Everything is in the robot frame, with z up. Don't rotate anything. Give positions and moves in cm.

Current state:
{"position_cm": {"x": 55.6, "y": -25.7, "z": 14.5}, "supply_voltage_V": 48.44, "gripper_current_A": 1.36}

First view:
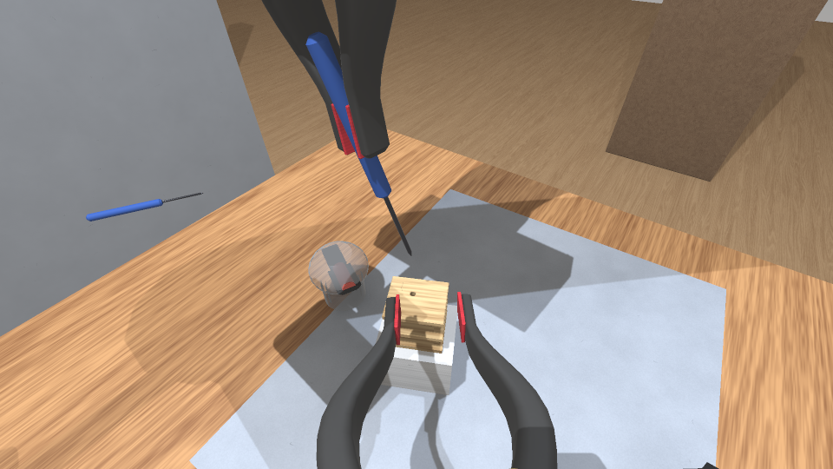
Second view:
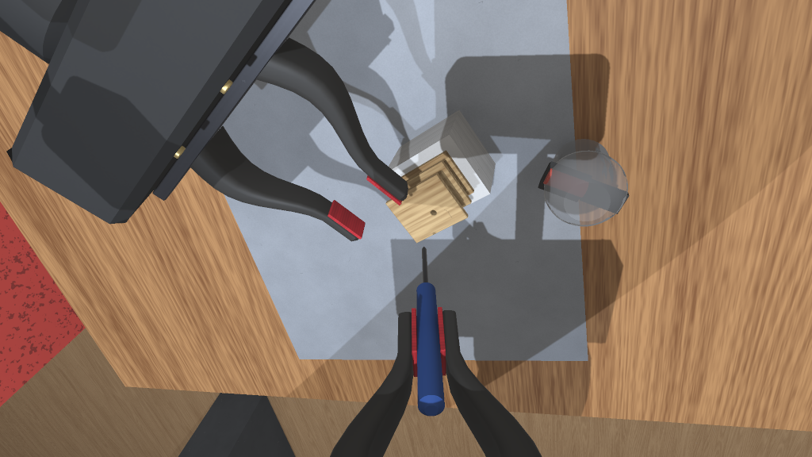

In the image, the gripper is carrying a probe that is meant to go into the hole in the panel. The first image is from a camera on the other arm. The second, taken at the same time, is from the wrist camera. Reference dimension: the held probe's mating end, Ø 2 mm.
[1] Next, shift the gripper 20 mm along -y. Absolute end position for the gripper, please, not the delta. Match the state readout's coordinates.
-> {"x": 55.6, "y": -27.7, "z": 14.5}
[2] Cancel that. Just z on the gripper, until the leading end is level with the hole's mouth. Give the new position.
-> {"x": 55.6, "y": -25.7, "z": 11.8}
